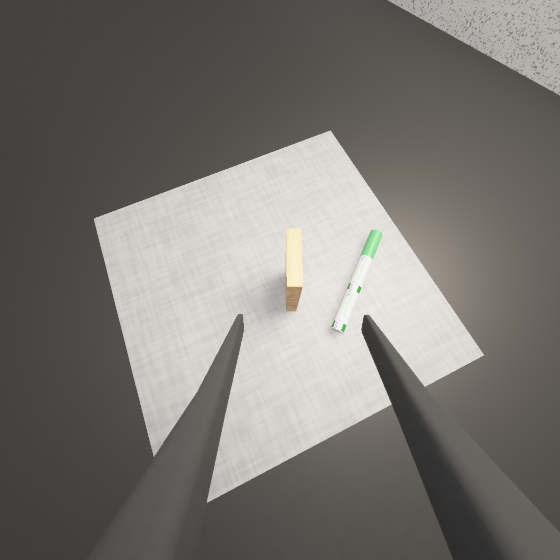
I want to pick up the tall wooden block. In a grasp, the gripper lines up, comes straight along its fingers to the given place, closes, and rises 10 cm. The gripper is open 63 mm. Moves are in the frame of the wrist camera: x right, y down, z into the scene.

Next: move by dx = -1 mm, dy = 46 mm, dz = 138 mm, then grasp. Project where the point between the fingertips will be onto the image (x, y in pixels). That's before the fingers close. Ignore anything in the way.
[290, 342]

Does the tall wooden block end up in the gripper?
No.

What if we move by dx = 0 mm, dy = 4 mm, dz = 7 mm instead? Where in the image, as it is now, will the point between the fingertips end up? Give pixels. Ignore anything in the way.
[301, 326]

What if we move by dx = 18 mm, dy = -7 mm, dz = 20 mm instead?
[329, 305]

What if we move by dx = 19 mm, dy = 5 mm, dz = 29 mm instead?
[328, 321]

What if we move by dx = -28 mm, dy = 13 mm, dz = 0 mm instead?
[250, 346]

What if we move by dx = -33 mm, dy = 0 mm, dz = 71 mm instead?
[254, 307]

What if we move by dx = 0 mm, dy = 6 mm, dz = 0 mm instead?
[302, 333]

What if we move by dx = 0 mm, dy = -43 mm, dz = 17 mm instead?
[300, 246]

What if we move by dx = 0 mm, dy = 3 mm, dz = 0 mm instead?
[302, 328]
